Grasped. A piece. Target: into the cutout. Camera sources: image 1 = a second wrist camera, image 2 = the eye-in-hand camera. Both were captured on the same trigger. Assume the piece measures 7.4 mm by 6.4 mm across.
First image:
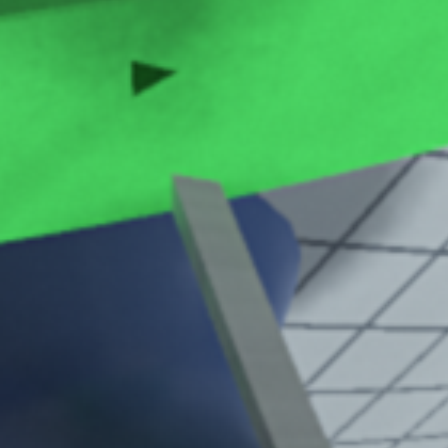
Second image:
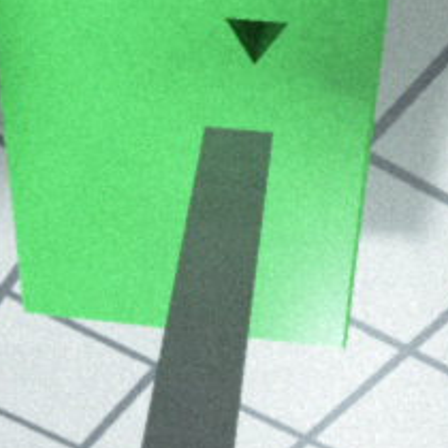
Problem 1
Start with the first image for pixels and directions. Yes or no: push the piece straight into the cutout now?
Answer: Yes. It's lined up and straight, so slide it straight in.
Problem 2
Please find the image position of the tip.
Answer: [187, 188]
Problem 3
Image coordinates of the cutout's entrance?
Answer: [147, 76]
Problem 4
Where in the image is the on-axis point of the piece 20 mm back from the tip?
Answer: [235, 315]
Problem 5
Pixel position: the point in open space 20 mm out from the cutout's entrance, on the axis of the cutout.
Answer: [186, 185]
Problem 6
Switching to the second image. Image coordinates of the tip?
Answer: [238, 144]
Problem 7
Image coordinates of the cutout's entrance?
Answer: [255, 35]
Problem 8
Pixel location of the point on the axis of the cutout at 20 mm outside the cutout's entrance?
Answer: [238, 141]
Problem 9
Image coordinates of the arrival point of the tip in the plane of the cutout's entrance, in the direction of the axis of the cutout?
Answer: [255, 36]
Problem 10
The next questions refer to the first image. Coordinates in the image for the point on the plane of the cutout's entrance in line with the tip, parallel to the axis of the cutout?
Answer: [147, 76]
